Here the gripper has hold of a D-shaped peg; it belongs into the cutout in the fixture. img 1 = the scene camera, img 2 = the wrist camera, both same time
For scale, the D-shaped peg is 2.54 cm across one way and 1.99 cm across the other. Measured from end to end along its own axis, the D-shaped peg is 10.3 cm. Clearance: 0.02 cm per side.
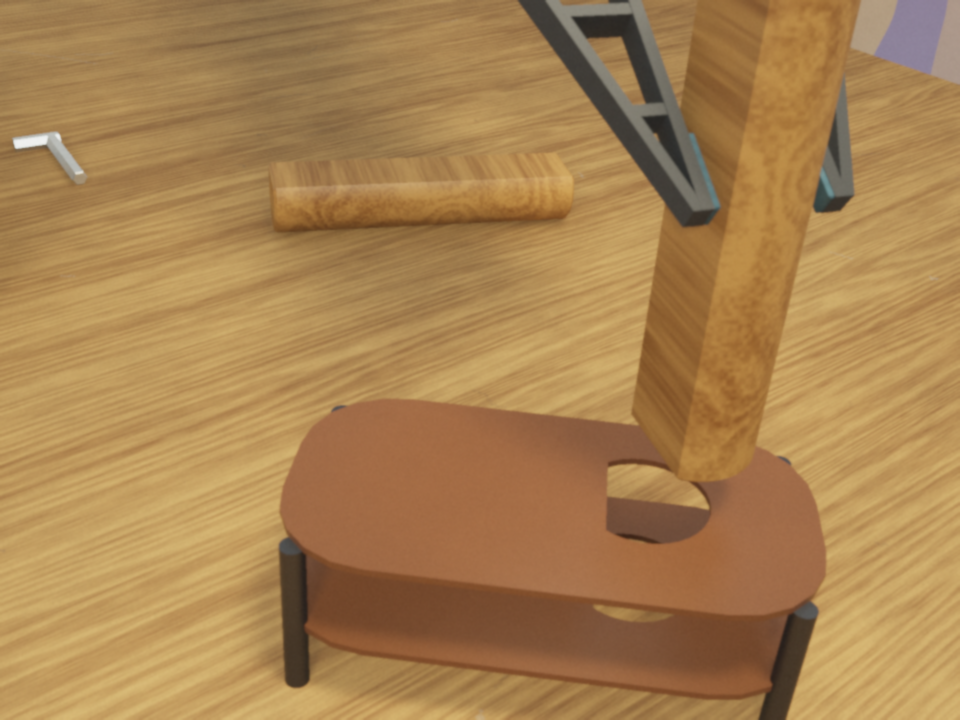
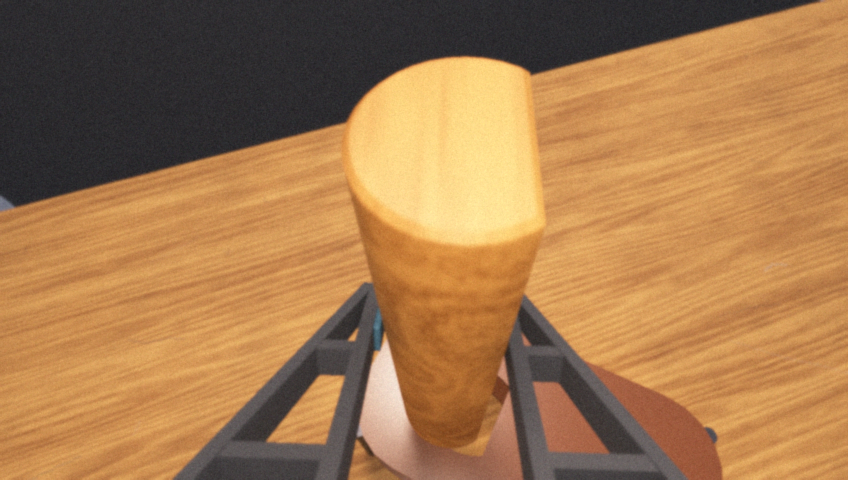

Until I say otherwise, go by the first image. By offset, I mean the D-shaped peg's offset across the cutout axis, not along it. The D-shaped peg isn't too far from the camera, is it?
Yes, it is.

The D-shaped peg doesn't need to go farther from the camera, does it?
No, it doesn't.

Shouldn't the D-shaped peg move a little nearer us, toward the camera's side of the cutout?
Yes

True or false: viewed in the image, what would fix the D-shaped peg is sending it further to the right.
False

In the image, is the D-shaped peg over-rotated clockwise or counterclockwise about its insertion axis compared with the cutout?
counterclockwise
